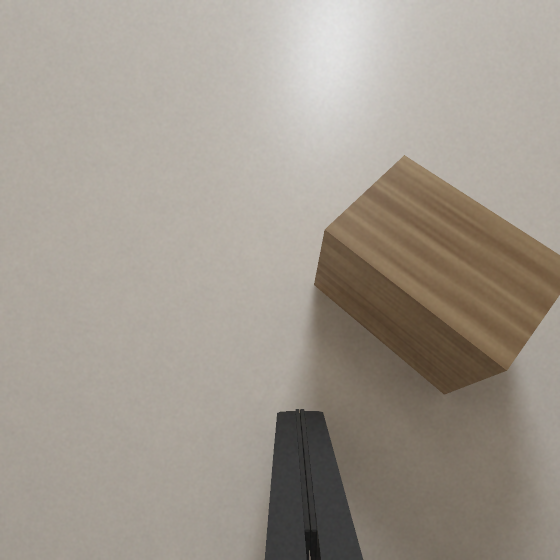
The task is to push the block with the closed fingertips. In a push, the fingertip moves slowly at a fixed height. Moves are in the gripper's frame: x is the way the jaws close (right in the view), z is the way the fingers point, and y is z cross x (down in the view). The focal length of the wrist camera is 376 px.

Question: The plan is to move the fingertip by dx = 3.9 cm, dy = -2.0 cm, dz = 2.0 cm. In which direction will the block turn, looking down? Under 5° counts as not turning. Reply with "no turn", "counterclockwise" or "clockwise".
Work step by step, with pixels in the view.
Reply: The push goes from [299, 420] to [412, 328].
In the view, it goes mostly right.
The center of mass is at [424, 277]. Projected to the push's height, it's at [414, 289].
The push's line passes below the center of mass.
Pushing right, below the center of mass, turns it counterclockwise.
Answer: counterclockwise

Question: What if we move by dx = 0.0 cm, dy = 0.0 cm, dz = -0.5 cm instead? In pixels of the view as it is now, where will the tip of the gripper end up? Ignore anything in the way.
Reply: [300, 433]

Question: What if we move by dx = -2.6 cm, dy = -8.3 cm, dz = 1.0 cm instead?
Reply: [197, 126]
